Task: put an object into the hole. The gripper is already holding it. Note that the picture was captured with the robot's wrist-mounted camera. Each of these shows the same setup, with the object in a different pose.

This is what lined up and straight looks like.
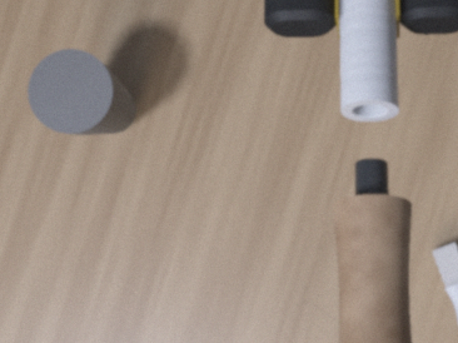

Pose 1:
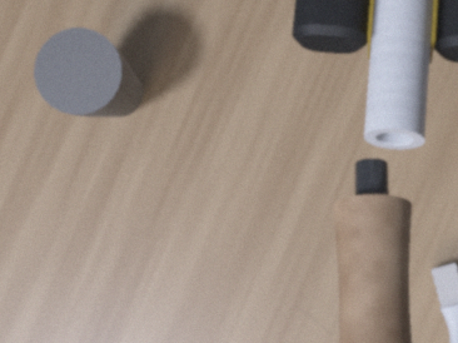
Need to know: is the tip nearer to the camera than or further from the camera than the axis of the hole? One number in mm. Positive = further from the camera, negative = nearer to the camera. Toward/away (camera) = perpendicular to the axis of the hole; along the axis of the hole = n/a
7
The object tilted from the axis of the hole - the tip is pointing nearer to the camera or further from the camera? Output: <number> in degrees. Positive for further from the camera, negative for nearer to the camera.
0.4
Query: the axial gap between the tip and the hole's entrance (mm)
2

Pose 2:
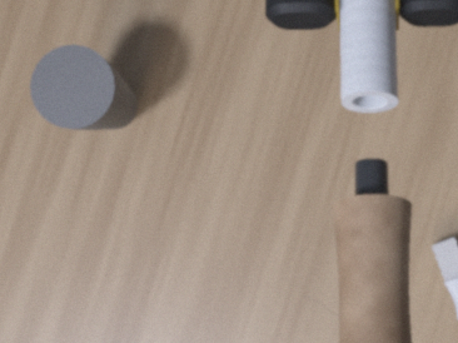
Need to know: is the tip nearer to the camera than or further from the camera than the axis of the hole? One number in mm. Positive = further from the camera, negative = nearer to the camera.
-2
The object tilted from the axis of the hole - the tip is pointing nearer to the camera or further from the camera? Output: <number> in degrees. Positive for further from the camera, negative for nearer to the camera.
0.0
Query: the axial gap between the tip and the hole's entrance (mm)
12

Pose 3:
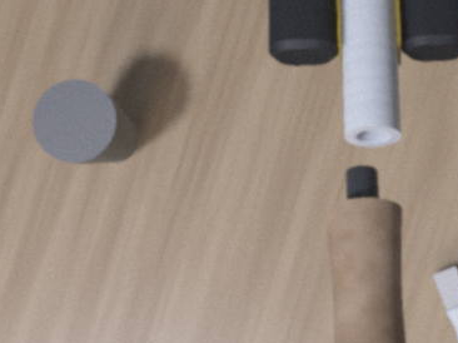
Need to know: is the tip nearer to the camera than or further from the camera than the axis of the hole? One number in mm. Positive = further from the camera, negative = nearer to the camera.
0
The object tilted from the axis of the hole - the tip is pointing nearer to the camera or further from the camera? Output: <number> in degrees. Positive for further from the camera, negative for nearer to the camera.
2.9
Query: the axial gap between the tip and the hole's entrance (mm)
6

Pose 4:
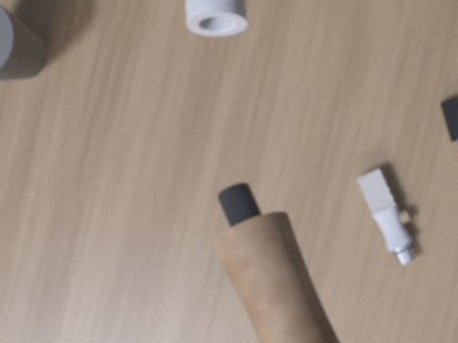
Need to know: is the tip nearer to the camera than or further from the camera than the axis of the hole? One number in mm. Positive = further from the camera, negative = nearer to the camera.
4
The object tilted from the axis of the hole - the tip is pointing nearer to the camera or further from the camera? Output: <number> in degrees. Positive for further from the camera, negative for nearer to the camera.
4.6
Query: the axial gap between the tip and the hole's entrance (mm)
27

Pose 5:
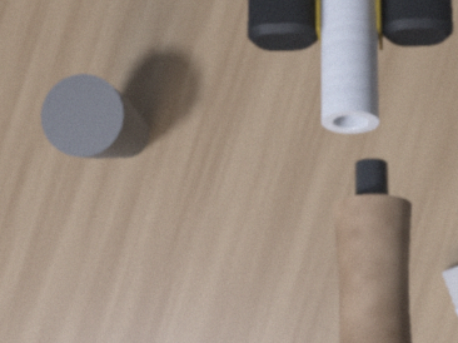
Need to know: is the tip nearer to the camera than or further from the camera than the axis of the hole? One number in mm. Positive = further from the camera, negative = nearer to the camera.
-1
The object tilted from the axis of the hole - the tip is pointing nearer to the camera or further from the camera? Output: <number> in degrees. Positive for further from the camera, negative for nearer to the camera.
-1.9
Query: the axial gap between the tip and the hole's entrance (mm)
8

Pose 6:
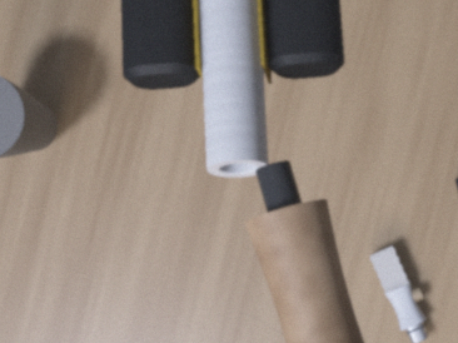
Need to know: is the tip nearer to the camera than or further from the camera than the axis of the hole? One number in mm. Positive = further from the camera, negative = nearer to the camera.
-6
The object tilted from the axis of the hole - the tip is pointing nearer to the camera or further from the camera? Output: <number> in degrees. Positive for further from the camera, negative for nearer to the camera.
-8.0
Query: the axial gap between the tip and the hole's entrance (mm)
1

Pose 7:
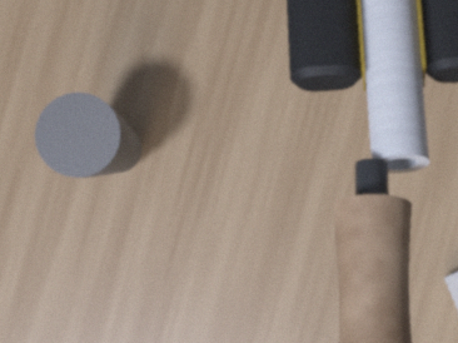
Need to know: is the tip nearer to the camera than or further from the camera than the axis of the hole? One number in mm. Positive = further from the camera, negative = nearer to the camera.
-2
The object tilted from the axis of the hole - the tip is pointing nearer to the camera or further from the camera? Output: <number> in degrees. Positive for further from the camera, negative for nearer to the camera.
-0.4
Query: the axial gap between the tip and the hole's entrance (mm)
0
